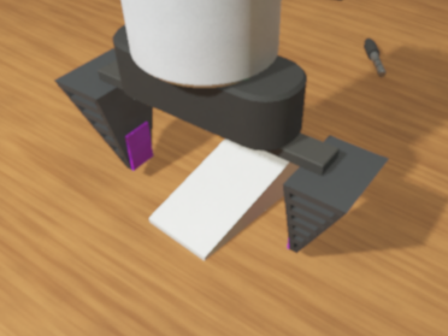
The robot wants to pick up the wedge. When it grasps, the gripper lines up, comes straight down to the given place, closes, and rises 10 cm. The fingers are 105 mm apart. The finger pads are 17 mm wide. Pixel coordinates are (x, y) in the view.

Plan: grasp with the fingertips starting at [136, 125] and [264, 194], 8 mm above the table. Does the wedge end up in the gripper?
No.
